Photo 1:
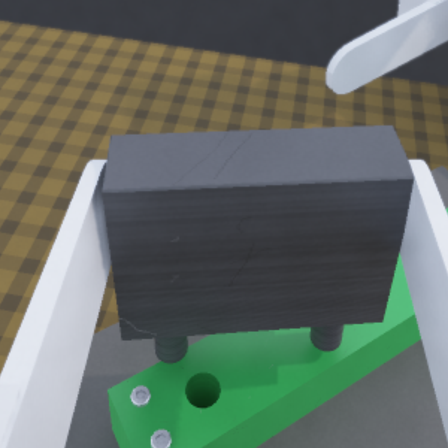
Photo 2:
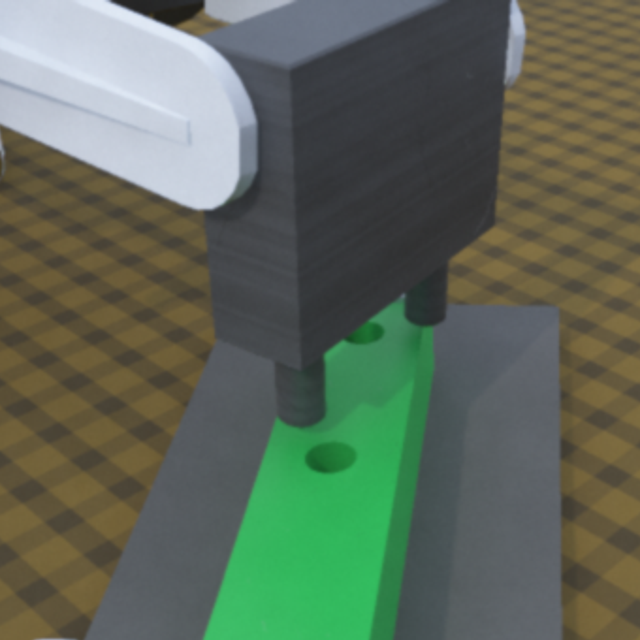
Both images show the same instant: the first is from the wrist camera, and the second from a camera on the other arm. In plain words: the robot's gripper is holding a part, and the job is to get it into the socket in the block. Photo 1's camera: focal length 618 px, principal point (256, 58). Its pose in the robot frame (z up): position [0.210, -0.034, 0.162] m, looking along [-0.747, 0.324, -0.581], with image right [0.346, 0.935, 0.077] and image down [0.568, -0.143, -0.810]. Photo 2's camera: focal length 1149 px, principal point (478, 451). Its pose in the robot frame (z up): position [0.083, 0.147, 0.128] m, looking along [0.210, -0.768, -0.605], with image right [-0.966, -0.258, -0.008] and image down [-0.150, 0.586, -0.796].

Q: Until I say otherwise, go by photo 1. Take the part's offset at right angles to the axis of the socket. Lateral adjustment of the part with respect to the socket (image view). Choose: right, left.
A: Right
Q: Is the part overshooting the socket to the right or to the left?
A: left
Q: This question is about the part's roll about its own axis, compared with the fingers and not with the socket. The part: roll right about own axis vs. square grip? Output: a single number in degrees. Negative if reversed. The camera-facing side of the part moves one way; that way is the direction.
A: 6
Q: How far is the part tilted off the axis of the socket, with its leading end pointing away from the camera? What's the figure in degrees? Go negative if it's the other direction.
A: -3
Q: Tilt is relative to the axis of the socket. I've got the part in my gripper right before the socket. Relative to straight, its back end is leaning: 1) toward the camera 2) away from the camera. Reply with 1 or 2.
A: 2
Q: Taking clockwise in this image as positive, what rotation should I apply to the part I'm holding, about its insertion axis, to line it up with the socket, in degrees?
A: -27°
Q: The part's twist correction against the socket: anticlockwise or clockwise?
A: The twist correction is anticlockwise.
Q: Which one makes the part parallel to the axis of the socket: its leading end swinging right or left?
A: Left
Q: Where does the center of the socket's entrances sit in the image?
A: (270, 350)
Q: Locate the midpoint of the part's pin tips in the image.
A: (249, 343)
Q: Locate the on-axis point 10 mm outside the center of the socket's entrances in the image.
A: (274, 326)
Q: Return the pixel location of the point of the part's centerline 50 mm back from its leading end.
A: (257, 182)
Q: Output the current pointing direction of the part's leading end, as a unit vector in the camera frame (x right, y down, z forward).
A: [-0.04, 0.84, 0.54]
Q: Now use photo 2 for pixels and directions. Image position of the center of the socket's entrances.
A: (347, 390)
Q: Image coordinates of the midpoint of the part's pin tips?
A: (367, 363)
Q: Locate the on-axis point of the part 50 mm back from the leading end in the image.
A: (368, 51)
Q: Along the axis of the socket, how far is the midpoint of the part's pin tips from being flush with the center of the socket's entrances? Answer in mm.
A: 2.4 mm
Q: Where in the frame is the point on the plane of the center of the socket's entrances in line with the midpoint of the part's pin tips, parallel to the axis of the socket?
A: (368, 376)
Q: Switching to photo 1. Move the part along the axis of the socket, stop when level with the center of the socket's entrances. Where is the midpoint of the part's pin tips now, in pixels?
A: (248, 349)
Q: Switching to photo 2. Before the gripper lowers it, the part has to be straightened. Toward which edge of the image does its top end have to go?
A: Left
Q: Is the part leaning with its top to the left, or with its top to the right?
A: Top to the right
